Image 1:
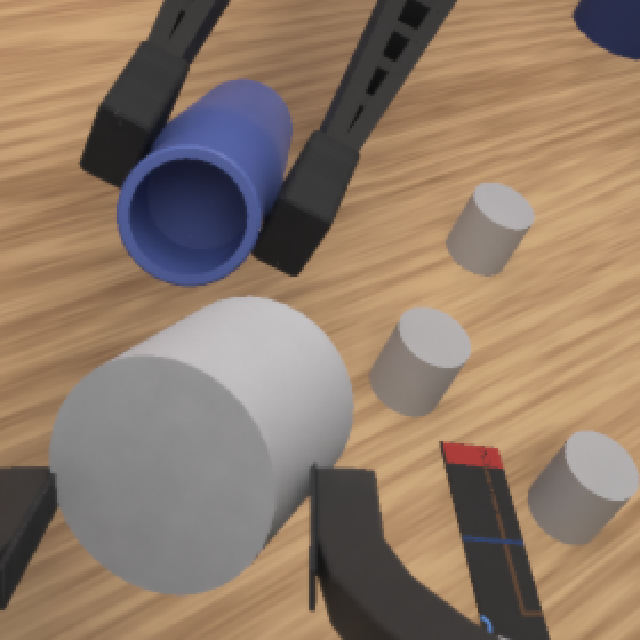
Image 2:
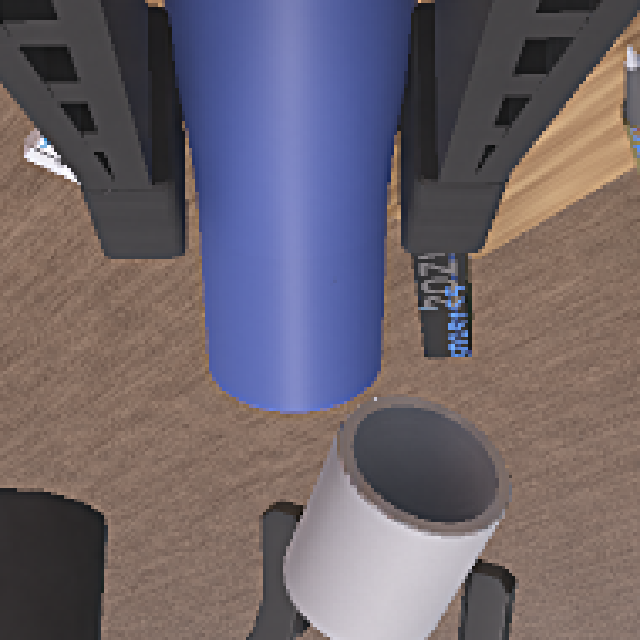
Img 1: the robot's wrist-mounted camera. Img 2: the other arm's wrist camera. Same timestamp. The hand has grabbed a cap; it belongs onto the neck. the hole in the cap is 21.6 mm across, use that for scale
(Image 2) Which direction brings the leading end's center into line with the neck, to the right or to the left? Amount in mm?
left, 17.3 mm
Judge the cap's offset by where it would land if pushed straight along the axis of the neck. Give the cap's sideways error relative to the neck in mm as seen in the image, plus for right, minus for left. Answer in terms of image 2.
+17.3 mm
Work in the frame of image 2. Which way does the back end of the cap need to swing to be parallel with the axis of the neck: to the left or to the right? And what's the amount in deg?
right, 17 deg
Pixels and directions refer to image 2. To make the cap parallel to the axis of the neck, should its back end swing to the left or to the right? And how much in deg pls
right, 17 deg
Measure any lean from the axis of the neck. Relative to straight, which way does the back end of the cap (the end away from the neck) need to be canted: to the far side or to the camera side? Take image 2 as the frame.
Camera side
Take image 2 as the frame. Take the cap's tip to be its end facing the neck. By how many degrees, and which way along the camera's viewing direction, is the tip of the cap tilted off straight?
7° toward the camera
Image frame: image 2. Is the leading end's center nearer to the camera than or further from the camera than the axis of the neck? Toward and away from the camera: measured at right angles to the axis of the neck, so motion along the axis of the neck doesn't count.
further
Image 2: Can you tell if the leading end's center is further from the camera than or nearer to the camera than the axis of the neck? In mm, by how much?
further, 12.9 mm
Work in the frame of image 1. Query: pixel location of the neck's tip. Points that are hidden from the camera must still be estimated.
[188, 217]
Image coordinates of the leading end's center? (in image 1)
[255, 396]
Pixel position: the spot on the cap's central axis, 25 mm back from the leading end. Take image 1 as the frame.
[167, 469]
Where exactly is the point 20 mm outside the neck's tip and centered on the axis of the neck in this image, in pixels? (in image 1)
[170, 244]
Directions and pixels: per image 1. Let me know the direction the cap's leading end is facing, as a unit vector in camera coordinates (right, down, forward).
[0.32, -0.15, 0.94]
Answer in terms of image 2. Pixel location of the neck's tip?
[295, 363]
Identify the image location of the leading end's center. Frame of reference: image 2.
[426, 463]
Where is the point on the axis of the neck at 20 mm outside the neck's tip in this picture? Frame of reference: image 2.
[297, 497]
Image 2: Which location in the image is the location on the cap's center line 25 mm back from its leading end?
[367, 576]
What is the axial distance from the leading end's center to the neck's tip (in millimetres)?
23.6 mm
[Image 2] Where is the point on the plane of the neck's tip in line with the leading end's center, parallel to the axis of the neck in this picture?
[437, 308]
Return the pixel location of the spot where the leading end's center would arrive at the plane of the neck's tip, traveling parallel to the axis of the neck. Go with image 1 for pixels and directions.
[264, 343]
